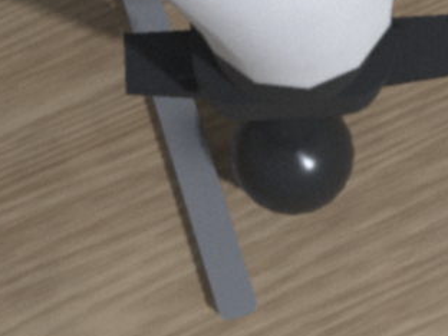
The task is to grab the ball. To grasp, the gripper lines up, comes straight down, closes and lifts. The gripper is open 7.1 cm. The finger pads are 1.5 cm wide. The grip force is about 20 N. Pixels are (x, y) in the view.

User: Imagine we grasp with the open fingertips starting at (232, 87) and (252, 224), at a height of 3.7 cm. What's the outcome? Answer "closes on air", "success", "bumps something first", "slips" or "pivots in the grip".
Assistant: slips
